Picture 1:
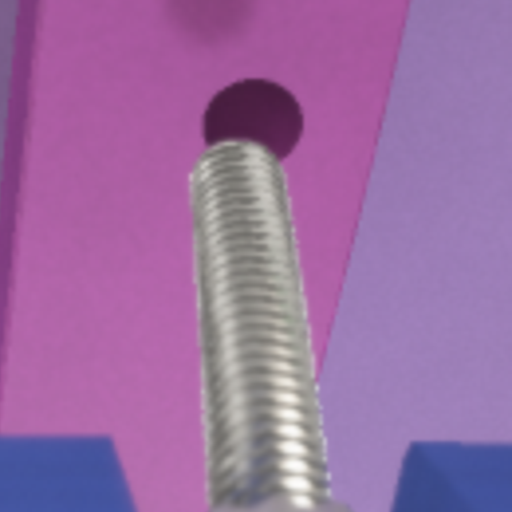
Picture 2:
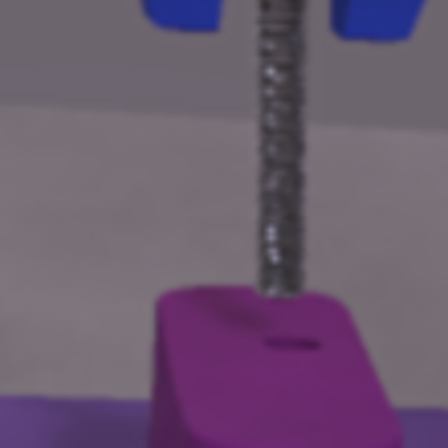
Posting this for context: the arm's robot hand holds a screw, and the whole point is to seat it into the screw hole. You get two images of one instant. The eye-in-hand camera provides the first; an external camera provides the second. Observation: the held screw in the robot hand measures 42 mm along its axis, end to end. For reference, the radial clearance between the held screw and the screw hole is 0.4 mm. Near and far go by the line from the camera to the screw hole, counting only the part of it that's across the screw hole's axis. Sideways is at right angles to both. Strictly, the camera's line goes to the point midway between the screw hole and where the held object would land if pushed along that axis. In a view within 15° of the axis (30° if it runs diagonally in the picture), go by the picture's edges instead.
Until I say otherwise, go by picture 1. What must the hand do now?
Swing the screw's back end 5° right and 2° closer to the camera, pivoting on its tip. Shift the screw 2.0 mm right. Then push it straight in.
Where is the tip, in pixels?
[237, 177]
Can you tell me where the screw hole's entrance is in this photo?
[252, 124]
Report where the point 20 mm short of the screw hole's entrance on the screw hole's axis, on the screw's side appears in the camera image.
[304, 282]
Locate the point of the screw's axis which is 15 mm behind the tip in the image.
[252, 319]
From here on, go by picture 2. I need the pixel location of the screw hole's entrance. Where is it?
[291, 343]
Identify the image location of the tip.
[280, 292]
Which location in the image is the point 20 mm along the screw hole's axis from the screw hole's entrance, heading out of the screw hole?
[303, 170]
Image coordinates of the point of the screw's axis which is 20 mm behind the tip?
[281, 118]
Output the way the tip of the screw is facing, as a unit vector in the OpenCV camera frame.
[0.02, 0.89, 0.45]
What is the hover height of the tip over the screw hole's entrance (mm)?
6.2
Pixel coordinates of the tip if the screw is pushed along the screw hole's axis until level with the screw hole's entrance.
[277, 345]
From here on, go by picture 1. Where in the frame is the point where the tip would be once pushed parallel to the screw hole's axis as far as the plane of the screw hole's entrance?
[224, 134]
